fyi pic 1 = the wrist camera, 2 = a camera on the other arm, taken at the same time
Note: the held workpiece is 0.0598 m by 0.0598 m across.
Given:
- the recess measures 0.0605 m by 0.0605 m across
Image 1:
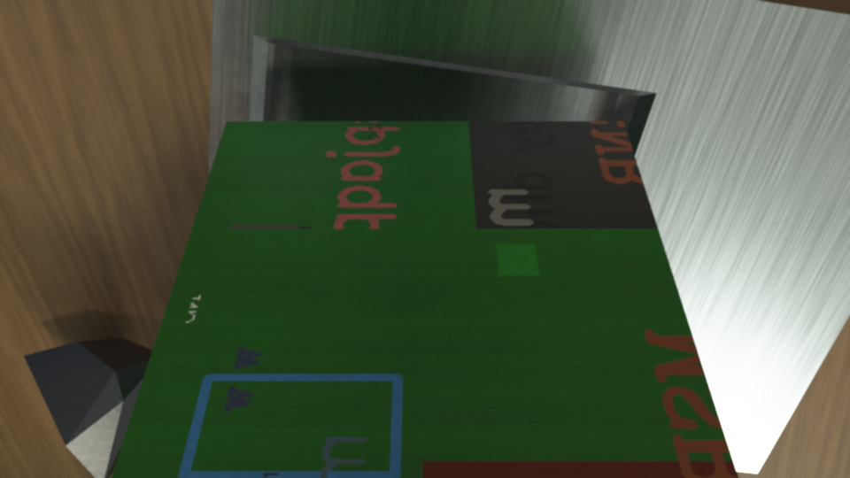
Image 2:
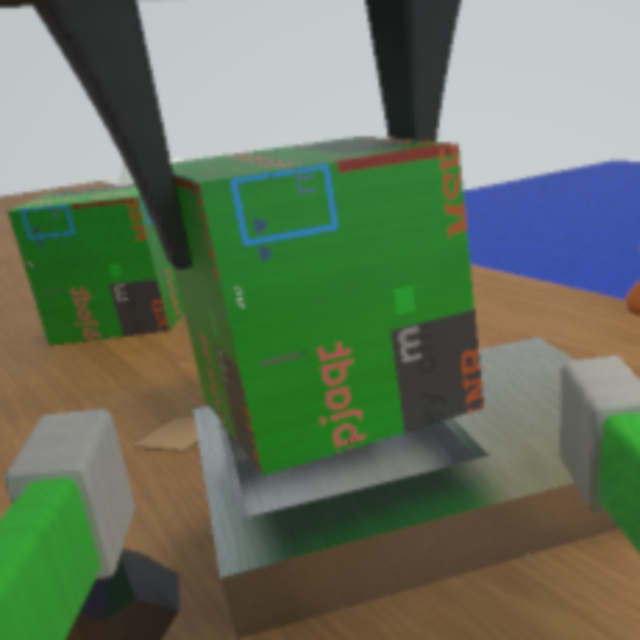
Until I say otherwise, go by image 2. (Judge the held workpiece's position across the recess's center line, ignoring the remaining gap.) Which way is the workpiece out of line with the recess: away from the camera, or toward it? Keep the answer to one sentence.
It is out of line toward the camera.

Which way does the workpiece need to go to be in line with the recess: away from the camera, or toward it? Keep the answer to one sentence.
It needs to go away from the camera.

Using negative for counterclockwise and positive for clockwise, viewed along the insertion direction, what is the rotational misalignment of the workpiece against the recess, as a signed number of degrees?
-9.0°
